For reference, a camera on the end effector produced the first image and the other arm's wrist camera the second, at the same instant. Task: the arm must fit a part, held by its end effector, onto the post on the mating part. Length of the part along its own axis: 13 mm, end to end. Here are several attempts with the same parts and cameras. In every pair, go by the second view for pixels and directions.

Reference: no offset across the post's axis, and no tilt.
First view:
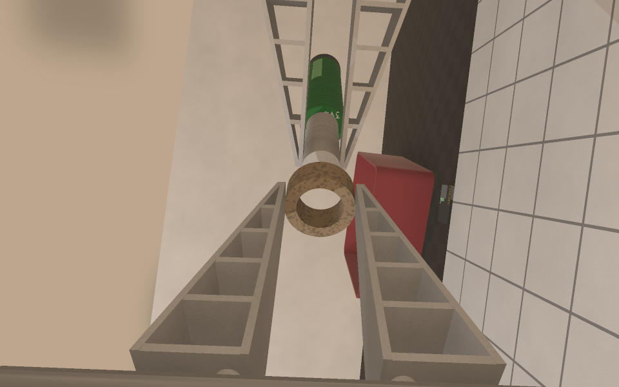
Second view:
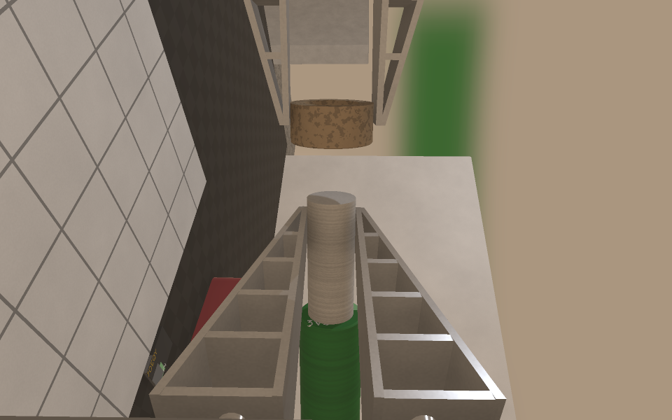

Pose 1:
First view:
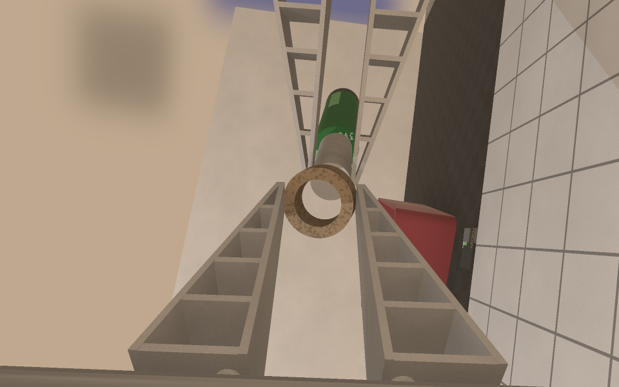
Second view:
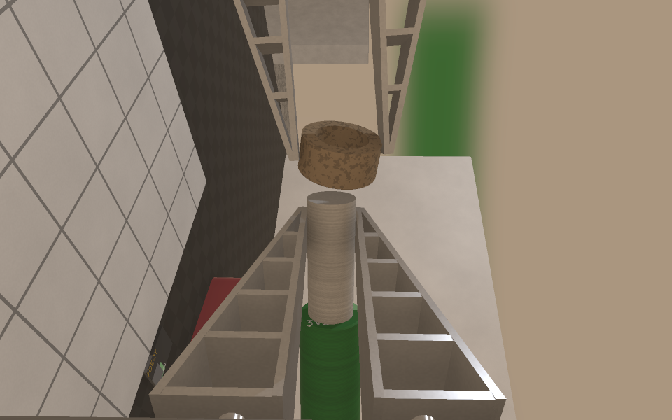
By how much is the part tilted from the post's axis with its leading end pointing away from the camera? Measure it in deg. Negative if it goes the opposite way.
14

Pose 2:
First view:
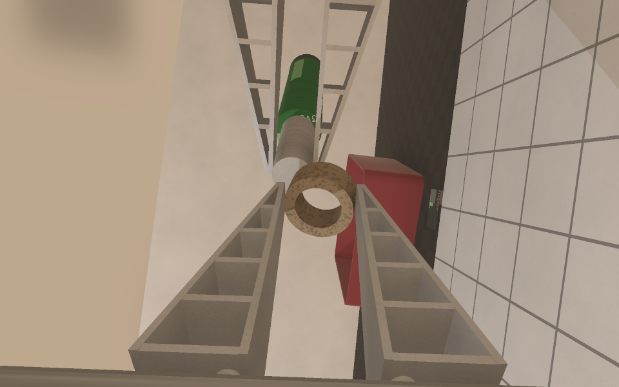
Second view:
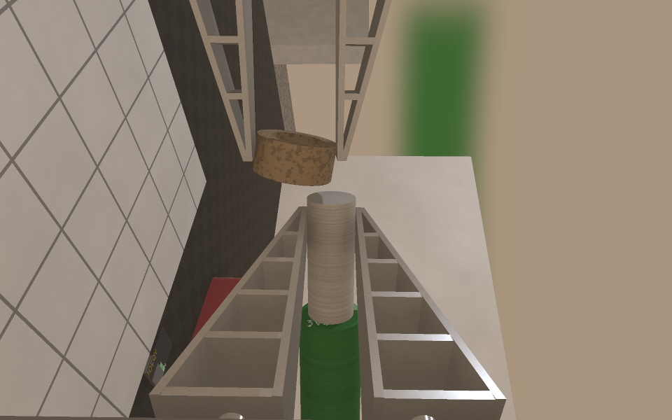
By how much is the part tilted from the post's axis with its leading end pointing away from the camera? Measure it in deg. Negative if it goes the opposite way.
0

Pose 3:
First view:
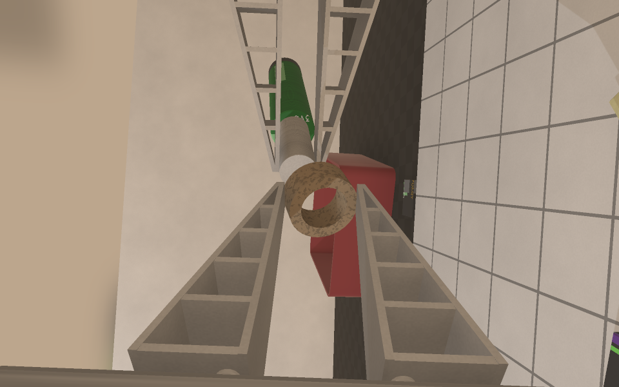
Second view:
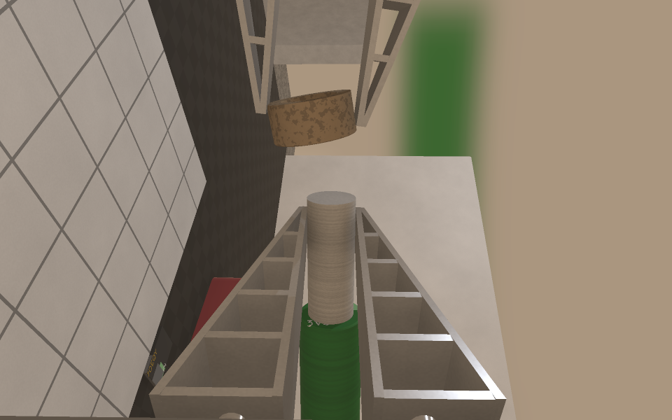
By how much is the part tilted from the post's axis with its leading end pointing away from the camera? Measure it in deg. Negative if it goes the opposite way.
1

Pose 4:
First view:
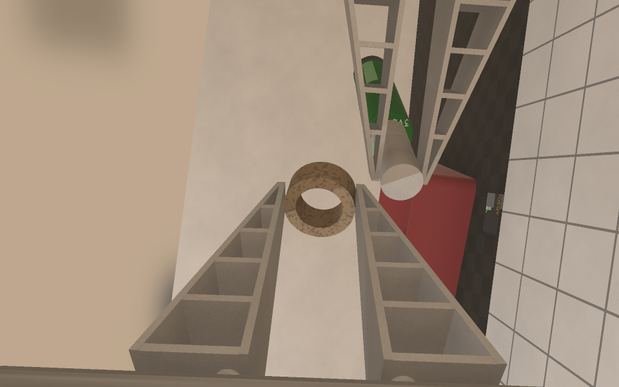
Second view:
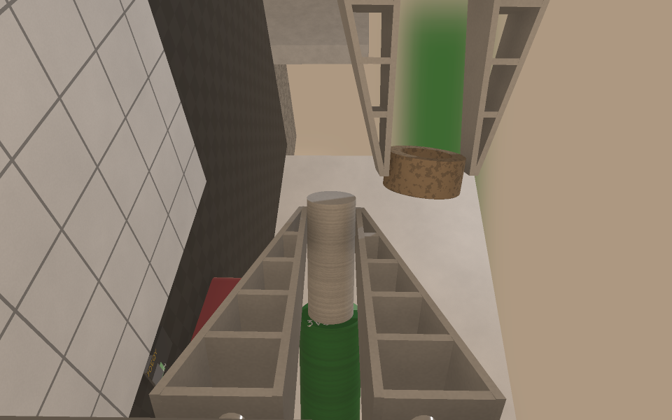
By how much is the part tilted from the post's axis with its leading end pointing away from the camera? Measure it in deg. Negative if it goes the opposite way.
-1
